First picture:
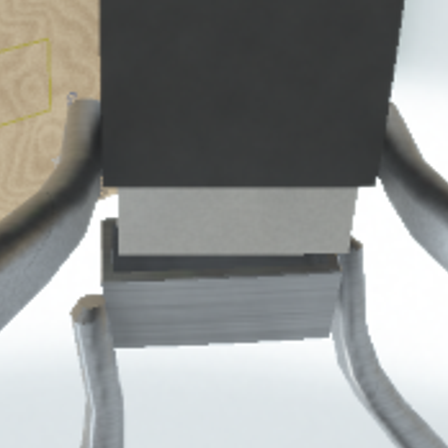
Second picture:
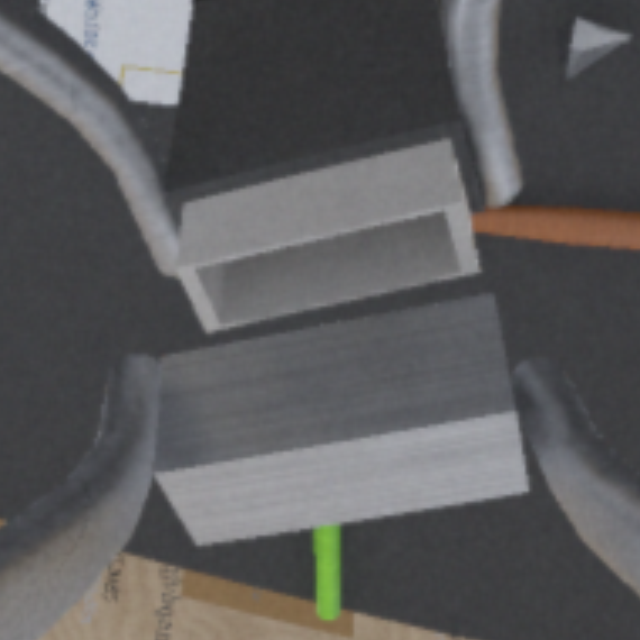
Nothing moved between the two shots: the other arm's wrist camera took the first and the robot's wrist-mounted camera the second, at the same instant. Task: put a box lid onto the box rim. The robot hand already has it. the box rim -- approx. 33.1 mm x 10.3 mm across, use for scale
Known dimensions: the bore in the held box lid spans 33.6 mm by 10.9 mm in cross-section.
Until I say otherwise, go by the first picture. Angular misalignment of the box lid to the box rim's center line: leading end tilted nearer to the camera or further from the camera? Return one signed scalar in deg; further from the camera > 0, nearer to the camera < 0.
-6
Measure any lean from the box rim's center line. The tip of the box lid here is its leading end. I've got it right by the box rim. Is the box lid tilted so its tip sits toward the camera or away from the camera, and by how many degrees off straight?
Tip toward the camera, 6°
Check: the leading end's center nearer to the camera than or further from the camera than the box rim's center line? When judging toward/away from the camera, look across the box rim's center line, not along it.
further
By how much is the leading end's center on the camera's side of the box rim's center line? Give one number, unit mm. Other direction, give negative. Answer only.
-7.2
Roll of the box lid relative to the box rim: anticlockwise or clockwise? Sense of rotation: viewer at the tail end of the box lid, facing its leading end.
clockwise
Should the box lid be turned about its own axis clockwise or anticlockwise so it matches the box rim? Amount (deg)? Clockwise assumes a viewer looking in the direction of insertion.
3° anticlockwise
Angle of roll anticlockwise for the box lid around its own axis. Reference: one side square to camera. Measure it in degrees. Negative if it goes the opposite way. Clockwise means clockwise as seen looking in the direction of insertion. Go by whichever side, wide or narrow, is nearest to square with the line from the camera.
-9
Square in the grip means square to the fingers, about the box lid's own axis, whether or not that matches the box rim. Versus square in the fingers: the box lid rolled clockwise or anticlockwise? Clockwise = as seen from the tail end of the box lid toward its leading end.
anticlockwise
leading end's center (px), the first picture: (218, 244)
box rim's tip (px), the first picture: (232, 232)
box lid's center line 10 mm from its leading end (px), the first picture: (215, 287)
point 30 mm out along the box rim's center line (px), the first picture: (220, 373)
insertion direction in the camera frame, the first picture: [0.01, -0.85, -0.52]
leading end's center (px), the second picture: (338, 365)
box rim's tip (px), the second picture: (328, 269)
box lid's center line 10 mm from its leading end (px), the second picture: (343, 436)
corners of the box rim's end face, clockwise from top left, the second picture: (175, 268), (461, 202), (479, 272), (206, 332)
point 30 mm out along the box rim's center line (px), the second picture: (333, 471)
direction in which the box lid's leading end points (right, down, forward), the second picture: [0.01, -0.78, 0.63]
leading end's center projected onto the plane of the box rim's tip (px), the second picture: (336, 317)
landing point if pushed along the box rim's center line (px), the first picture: (221, 203)
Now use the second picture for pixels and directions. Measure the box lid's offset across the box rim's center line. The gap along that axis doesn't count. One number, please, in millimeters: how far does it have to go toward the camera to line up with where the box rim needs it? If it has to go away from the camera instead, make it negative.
+7.4 mm
